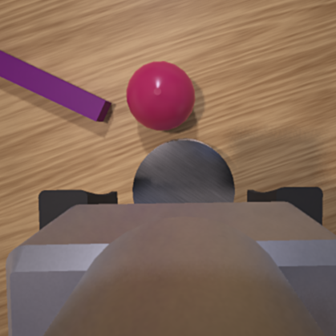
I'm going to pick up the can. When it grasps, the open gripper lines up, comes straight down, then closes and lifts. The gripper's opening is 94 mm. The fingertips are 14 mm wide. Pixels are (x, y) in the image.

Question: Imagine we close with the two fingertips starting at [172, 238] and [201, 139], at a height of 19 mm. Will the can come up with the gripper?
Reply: Yes
